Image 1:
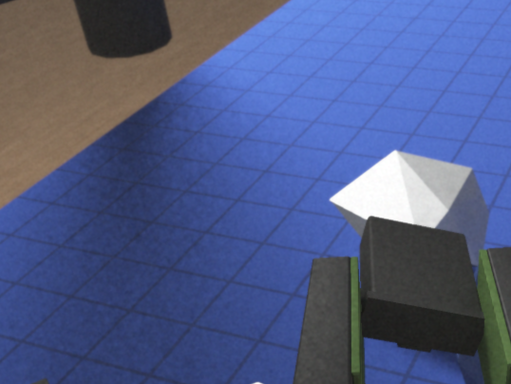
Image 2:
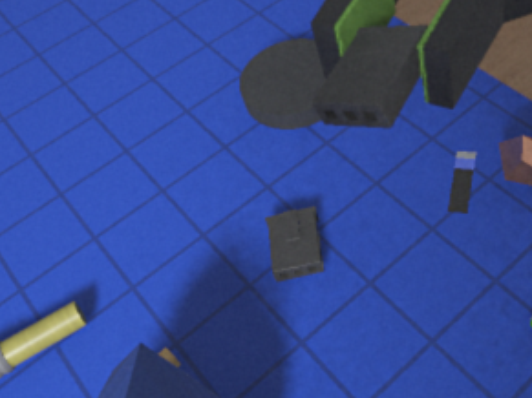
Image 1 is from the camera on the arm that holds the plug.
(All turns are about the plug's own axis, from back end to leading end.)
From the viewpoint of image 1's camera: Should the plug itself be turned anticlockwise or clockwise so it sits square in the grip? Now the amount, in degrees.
anticlockwise, 17°
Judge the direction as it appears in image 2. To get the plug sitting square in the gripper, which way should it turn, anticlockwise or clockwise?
clockwise
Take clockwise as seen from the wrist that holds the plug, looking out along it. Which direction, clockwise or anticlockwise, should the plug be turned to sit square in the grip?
anticlockwise
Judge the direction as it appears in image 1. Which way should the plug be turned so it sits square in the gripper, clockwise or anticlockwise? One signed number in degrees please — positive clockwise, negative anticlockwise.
-17
